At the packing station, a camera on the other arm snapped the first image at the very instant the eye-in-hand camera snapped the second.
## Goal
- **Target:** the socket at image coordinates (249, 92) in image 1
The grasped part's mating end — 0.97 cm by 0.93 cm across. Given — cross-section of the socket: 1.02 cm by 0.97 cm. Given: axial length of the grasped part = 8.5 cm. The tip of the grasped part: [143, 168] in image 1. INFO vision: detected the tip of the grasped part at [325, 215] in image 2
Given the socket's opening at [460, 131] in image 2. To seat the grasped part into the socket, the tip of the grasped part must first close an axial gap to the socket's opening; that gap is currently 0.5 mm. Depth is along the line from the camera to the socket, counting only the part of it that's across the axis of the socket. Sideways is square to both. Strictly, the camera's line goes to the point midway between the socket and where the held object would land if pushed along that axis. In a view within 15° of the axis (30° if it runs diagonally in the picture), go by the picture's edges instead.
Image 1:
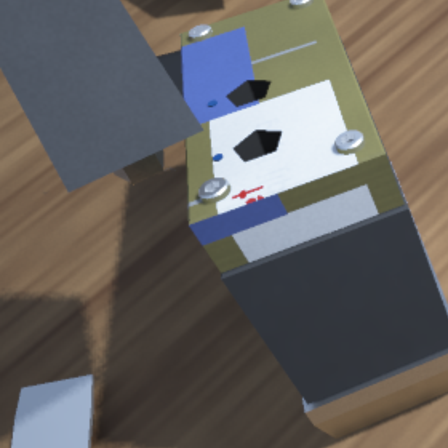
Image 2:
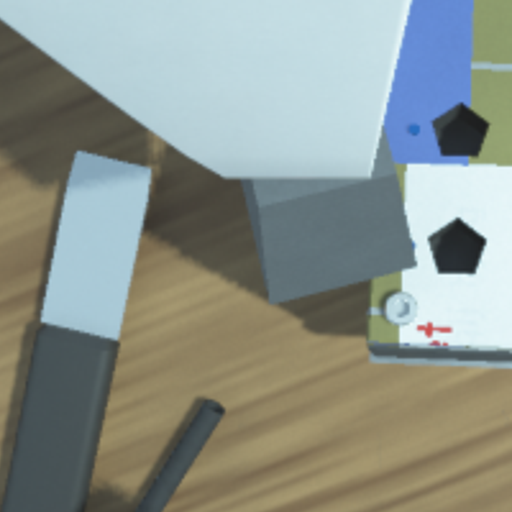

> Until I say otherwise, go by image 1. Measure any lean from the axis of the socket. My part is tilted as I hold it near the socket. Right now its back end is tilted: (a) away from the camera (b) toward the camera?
a
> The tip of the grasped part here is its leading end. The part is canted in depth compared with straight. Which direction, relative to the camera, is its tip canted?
Toward the camera
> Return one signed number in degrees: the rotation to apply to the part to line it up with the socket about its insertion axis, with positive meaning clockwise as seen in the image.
17
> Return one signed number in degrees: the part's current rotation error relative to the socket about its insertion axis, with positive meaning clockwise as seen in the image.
-17
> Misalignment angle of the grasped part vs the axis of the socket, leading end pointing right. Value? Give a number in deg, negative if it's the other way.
-3
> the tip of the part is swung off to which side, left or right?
left
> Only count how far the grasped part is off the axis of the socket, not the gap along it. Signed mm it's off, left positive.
25 mm
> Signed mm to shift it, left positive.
-25 mm
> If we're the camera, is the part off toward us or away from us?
toward us
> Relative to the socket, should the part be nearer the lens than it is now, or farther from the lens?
Farther
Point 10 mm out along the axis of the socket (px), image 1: [229, 52]
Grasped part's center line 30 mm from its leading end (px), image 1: [60, 29]
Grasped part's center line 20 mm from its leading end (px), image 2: [320, 186]
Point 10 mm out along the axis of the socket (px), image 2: [463, 115]
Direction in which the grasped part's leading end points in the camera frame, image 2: [-0.04, 0.26, 0.97]
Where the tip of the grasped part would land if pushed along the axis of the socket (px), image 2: [326, 216]
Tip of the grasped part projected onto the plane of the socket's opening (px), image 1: [144, 170]
